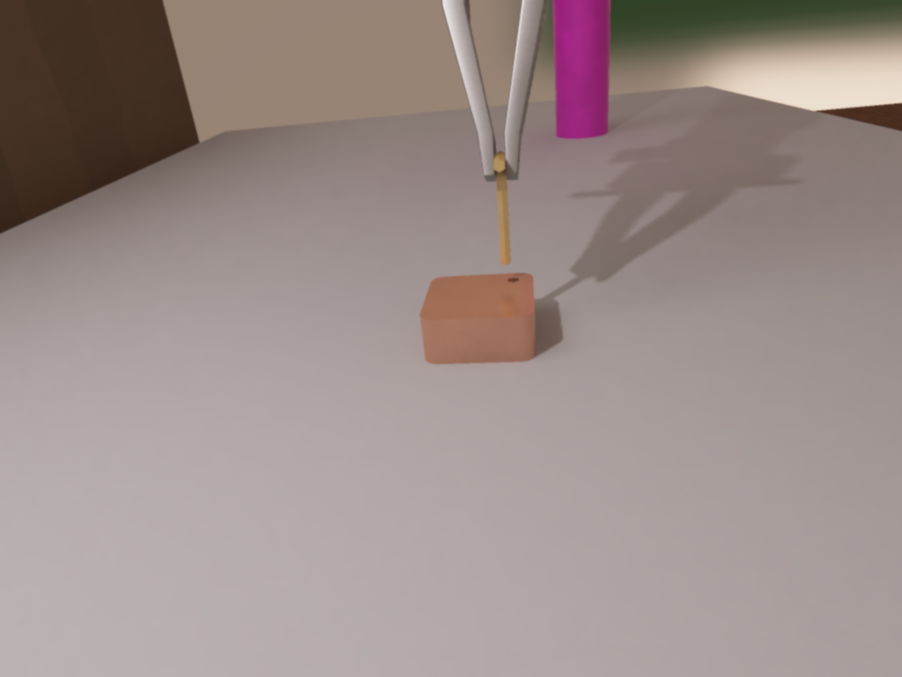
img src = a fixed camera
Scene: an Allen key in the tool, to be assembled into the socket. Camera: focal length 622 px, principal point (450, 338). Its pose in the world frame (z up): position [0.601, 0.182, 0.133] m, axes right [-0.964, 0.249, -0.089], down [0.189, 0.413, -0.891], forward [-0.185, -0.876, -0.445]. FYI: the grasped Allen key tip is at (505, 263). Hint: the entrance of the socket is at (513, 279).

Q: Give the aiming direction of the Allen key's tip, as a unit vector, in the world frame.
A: [0.00, 0.00, -1.00]

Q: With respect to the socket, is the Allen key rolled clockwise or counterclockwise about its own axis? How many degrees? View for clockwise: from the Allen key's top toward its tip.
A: Unclear from this view: somewhere between 36° clockwise and 6° counterclockwise. A closer look or another angle would help.

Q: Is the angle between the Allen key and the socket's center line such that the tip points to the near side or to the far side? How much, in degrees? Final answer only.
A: 0°

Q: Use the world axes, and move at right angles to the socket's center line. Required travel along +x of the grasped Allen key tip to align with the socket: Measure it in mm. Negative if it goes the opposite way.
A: -3.2

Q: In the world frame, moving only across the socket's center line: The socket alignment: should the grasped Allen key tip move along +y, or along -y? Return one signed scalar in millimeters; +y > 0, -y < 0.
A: 0.1

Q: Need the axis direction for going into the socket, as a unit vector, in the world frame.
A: [0.00, 0.00, -1.00]

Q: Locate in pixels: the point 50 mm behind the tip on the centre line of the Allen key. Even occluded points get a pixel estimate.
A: (500, 155)

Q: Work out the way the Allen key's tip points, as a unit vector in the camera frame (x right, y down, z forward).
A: [0.09, 0.89, 0.45]

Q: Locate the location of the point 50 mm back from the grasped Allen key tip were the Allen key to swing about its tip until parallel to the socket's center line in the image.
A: (500, 155)

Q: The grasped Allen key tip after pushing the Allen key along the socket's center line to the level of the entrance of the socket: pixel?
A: (506, 281)
